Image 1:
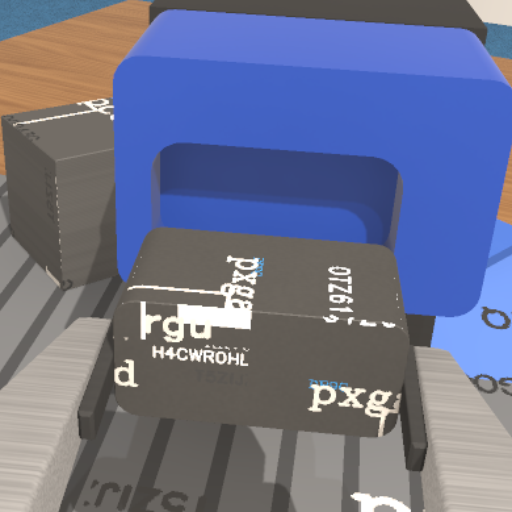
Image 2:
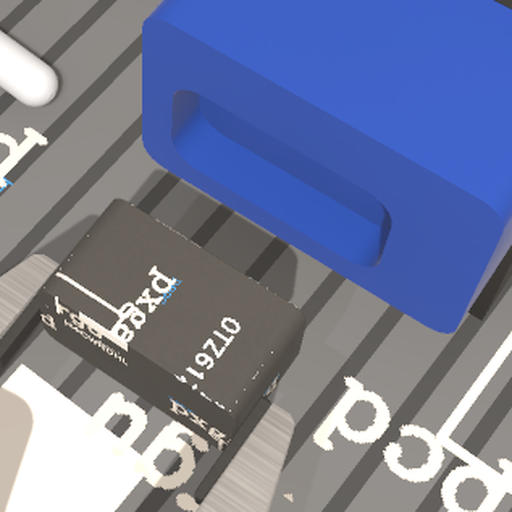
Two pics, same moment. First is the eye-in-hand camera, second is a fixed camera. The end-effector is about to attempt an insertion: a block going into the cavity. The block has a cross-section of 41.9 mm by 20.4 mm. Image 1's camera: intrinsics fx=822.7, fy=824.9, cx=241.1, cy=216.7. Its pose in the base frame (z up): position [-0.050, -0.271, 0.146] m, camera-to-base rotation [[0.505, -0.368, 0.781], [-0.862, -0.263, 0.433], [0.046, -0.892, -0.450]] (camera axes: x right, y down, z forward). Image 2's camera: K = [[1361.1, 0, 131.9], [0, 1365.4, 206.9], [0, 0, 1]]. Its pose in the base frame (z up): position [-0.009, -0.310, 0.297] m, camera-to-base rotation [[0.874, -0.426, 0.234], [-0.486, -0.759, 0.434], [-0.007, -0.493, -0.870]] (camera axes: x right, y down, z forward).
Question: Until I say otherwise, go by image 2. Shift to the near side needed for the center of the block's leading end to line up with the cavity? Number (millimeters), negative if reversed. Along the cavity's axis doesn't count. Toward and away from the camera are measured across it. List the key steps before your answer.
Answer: Image 2: leading end at [206, 277], cavity at [275, 179]
Image 1: leading end at [266, 288], cavity at [273, 213]
Let g be the gap along the axis, d the offset away from image 2's camera, and s the offset to the right in image 2
s ≈ 0.7 mm
In image 2 it looks 21.9 mm out along the axis: 0.88 g + 0.47 d = 21.9
In image 1 it looks 12.8 mm out along the axis: 0.44 g + 0.88 d + 0.18 s = 12.8
Solving: g = 23.5 mm, d = 2.7 mm
Final answer: 2.7

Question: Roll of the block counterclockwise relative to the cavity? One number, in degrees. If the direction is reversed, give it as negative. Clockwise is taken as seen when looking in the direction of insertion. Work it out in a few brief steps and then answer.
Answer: Across its leading end, its midline runs from [113, 219] to [303, 338]
Matched to the cavity, that would run from [113, 219] to [303, 338]
So it's rolled about 0°
Final answer: 0

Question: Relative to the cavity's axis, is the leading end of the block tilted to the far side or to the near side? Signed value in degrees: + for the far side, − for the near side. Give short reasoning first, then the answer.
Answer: Leading end at [206, 277]
20 mm back along its center line: [143, 359]
If it were straight, that would be at [143, 359]
The difference has a component of 0.0 px to the near side
At about 1.82 px/mm, that's 0.0 / 1.82 = 0.0 mm
Its rear end leans asin(0.0 / 20) = 0° that way
Final answer: 0

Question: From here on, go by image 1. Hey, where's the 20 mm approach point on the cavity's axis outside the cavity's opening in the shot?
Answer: [267, 264]

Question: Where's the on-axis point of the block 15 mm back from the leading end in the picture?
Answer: [260, 340]

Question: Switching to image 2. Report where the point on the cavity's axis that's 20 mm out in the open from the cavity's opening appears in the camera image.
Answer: [216, 256]

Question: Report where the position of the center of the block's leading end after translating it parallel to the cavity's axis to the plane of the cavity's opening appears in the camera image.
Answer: [275, 186]

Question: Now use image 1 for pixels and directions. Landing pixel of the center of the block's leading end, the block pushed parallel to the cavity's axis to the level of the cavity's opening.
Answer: [273, 225]
